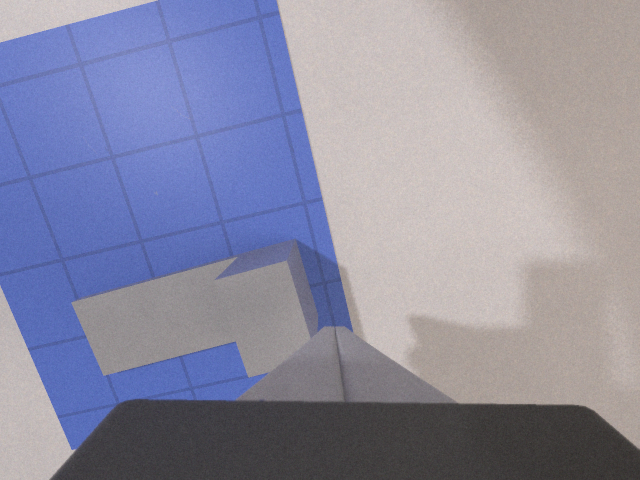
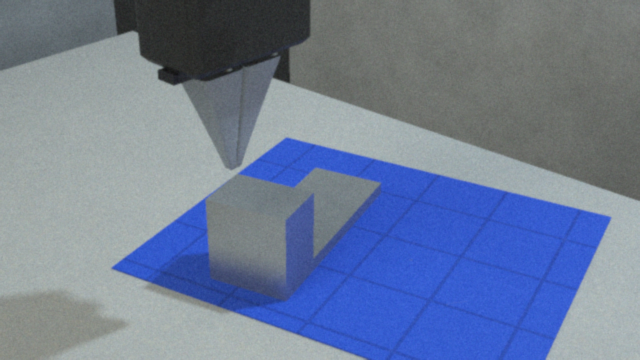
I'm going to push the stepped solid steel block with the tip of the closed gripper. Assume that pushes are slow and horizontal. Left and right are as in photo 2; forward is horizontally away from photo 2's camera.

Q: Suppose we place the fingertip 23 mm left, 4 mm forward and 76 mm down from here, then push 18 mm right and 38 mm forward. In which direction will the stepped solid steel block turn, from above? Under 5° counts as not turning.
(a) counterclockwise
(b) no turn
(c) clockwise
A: c
